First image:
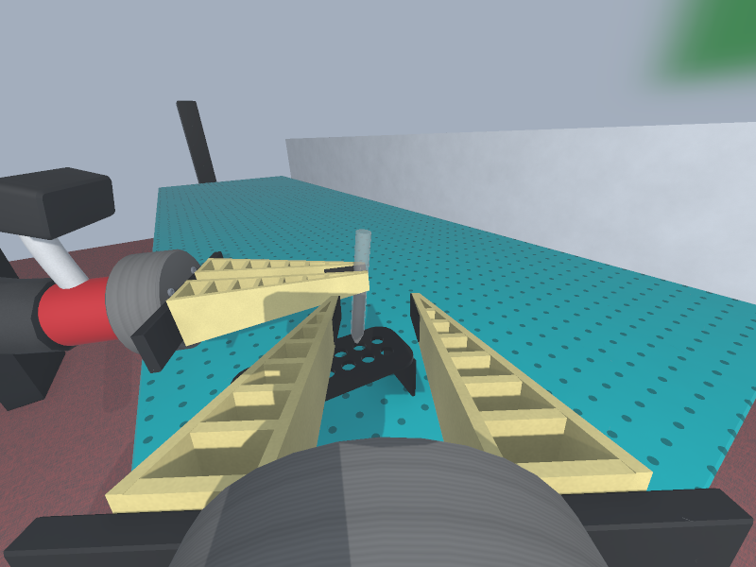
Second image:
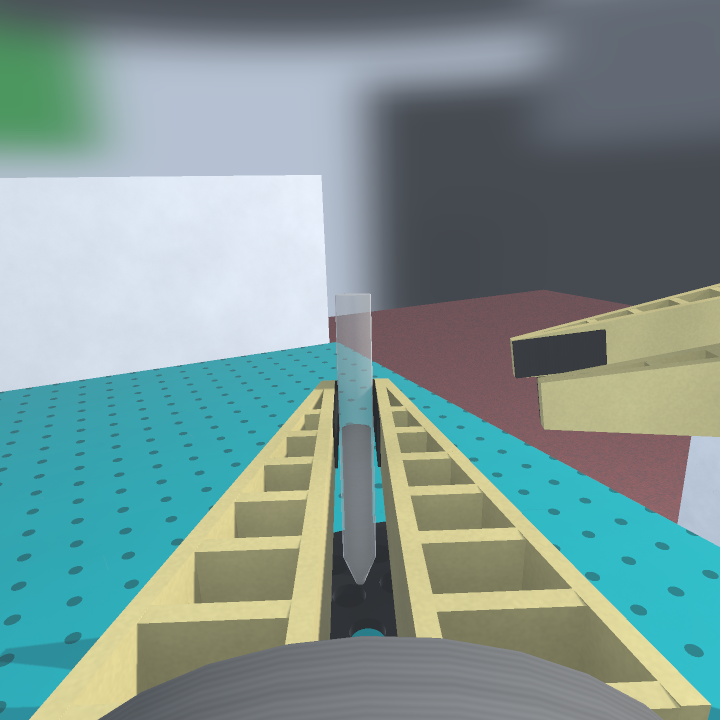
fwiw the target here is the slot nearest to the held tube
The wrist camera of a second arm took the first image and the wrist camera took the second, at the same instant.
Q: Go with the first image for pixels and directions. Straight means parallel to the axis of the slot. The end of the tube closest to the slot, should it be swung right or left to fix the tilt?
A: It should be swung right.

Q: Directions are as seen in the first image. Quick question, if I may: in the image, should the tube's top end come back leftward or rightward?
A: It should come back 7° leftward.

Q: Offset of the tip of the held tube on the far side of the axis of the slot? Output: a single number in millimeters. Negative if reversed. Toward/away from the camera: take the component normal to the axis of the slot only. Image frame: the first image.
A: -3.8

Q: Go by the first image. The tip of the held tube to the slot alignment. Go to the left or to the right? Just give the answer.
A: right

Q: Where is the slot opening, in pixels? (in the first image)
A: [359, 346]

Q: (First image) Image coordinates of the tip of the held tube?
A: [356, 342]

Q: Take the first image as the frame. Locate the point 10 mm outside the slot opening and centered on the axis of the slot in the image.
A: [358, 336]

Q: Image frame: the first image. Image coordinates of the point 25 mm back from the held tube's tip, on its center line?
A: [358, 316]

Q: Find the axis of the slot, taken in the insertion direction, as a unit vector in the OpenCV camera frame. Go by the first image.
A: [0.03, 0.90, 0.44]

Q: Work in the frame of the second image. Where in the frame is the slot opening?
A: [349, 595]

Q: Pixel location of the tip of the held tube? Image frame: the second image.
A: [360, 582]

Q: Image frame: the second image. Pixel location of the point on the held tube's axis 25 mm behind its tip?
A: [358, 509]

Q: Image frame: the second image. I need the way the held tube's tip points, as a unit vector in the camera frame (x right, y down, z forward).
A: [0.02, 0.98, 0.17]

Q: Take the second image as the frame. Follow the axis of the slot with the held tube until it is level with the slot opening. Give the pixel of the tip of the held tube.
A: [360, 599]

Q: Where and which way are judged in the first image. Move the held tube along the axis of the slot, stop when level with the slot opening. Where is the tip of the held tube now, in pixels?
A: [357, 349]

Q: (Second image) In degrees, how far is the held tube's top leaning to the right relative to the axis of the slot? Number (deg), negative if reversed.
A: 1

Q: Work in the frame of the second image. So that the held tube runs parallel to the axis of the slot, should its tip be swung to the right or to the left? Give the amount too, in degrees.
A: 1° right

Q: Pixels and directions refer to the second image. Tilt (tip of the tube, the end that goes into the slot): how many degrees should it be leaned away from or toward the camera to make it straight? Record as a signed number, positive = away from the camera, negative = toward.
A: 7°

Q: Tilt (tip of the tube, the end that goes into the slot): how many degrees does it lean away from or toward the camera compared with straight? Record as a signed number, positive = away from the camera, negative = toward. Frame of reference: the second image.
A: -7°
